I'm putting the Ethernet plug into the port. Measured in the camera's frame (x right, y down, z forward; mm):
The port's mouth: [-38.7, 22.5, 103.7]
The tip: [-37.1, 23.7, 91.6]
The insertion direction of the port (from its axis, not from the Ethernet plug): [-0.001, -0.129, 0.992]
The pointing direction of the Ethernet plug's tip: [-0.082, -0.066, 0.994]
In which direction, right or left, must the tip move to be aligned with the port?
left
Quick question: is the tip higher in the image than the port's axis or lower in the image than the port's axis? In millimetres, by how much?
0 mm
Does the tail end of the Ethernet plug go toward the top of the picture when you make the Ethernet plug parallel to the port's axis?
no
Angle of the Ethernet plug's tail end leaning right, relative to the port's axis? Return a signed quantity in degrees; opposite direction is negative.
5
